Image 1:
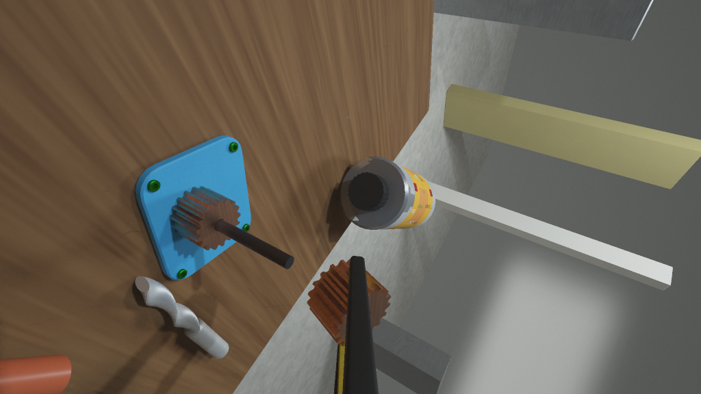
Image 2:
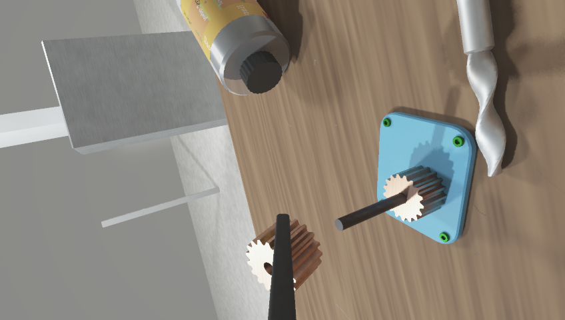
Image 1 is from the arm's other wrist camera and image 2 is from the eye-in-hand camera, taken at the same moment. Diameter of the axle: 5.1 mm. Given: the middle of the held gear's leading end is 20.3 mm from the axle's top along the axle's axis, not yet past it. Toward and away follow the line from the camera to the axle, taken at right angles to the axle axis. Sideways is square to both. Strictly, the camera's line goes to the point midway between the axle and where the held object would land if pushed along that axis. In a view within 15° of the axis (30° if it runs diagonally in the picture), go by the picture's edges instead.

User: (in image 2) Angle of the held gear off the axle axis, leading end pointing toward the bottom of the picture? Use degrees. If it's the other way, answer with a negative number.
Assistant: -15
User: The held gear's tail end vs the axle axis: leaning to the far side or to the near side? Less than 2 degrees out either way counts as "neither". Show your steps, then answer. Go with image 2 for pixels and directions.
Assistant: Leading end at [297, 243]
10 mm back along its center line: [280, 258]
If it were straight, that would be at [274, 253]
The difference has a component of 2.4 px to the near side
At about 0.98 px/mm, that's 2.4 / 0.98 = 2.4 mm
Its tail end leans asin(2.4 / 10) = 14° that way, so its leading end points to the far side
Answer: near side
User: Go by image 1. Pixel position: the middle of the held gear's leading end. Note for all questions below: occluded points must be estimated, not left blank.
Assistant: [335, 286]
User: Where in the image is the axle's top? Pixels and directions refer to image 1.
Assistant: [289, 262]
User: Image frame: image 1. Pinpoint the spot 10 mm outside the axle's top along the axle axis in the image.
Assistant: [311, 274]
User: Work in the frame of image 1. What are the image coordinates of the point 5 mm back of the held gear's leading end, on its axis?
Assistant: [343, 295]
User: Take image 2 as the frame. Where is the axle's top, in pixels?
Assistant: [338, 225]
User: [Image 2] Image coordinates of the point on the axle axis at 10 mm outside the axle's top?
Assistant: [319, 233]
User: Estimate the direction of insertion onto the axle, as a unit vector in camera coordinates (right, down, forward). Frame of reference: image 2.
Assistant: [0.86, -0.24, 0.45]
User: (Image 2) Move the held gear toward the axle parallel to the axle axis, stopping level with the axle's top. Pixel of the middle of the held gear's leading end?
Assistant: [338, 226]
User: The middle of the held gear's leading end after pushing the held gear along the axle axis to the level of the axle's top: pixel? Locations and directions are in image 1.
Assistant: [289, 261]
